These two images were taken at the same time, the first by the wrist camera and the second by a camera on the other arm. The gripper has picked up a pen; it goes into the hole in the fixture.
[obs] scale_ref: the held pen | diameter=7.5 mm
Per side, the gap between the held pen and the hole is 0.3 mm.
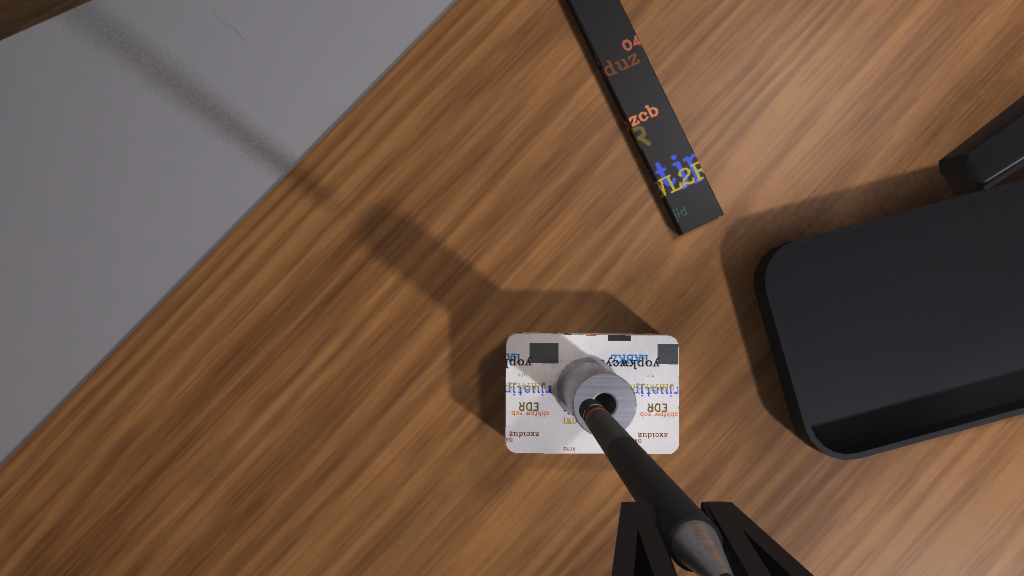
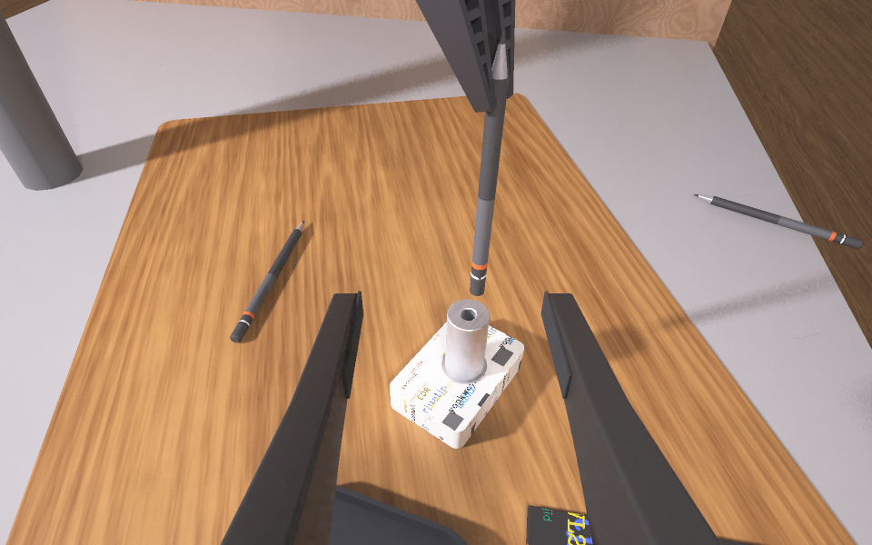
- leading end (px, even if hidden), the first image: (590, 409)
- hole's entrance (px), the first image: (604, 404)
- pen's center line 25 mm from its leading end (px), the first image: (601, 424)
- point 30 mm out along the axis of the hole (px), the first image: (621, 421)
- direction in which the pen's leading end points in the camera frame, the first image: [0.00, 0.04, 1.00]
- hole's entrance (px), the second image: (468, 314)
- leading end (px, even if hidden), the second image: (476, 292)
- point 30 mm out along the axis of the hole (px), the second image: (472, 271)
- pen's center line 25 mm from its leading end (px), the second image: (480, 255)
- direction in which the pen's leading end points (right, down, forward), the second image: [-0.01, 0.72, 0.70]
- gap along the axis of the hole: 10.8 mm
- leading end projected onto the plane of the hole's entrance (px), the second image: (475, 306)
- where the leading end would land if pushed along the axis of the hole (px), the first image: (585, 404)

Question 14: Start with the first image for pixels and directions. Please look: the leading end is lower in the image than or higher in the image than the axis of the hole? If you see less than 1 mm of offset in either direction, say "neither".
neither

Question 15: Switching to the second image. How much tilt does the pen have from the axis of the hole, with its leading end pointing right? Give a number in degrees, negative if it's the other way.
0
